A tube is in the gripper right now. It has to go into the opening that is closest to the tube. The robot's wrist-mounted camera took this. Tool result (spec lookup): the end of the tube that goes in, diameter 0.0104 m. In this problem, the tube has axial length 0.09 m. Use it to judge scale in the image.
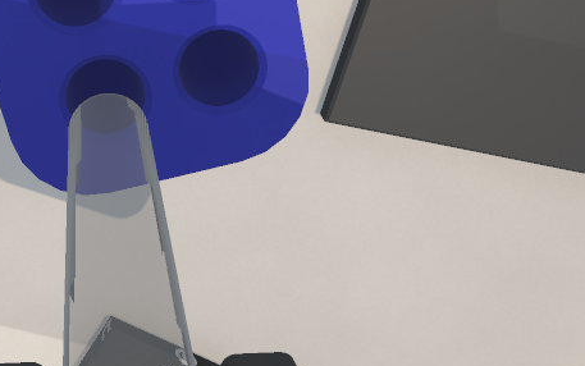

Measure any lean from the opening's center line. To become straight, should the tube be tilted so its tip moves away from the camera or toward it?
It should be tilted so its tip moves toward the camera.
